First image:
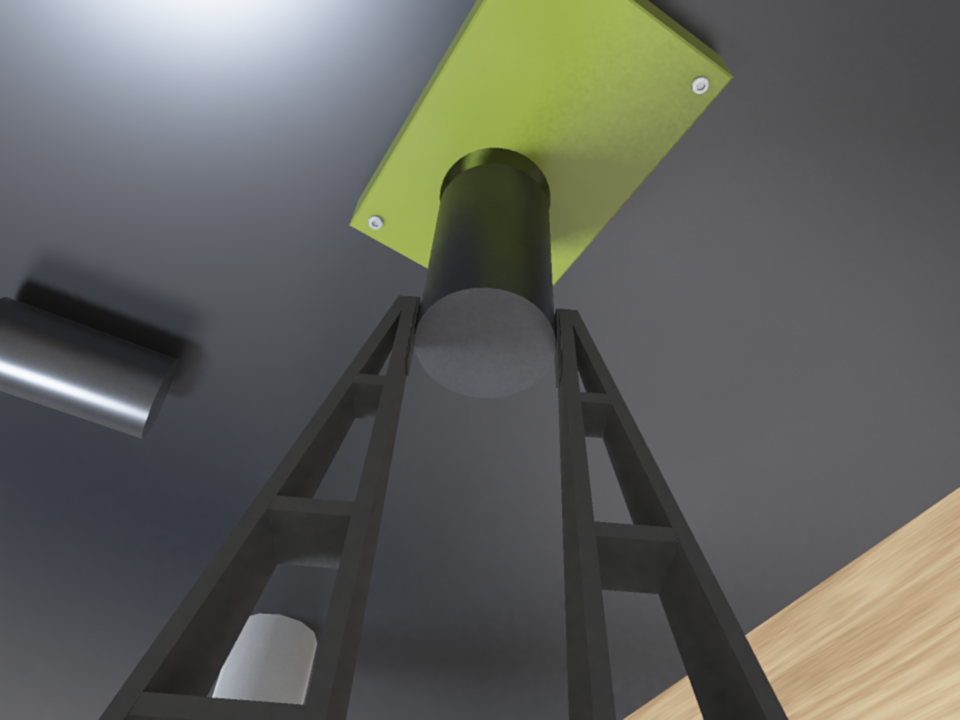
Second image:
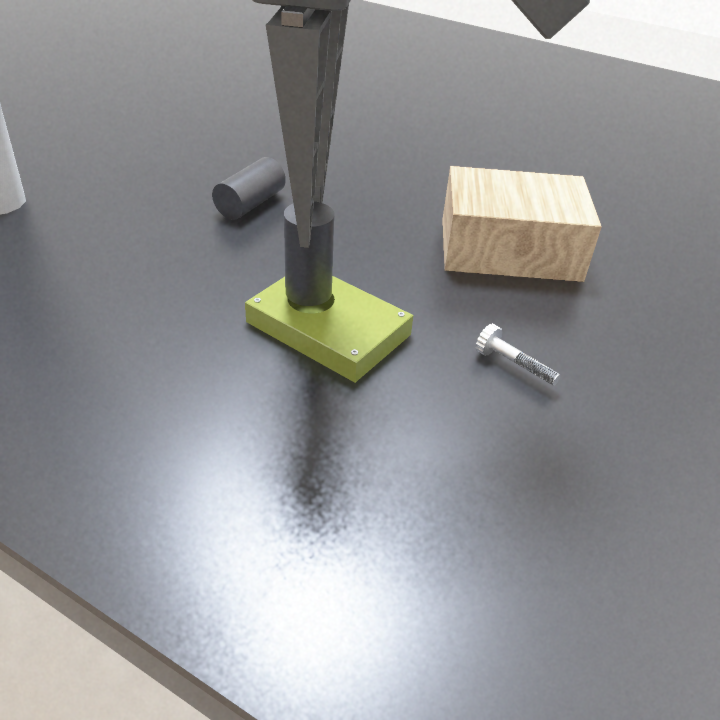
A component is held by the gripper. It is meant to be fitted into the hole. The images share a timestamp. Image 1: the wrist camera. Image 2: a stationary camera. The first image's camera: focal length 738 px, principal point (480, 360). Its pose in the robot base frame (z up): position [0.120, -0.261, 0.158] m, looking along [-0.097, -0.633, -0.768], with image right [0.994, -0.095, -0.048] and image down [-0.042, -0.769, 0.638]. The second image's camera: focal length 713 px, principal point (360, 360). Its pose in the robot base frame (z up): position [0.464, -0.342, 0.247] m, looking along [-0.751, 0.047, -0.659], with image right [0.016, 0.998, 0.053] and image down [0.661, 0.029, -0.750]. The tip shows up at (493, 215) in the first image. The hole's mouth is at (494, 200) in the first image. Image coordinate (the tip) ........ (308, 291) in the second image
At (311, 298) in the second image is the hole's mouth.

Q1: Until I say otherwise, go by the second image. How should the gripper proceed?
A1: Shift the component 1.5 mm right. Then guide it straight in.
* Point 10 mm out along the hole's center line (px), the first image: (493, 219)
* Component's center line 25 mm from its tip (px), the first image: (490, 267)
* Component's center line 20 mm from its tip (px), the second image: (308, 264)
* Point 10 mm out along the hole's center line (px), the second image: (311, 285)
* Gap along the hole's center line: 5.1 mm
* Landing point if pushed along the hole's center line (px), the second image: (308, 298)
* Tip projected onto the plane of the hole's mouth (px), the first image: (494, 205)
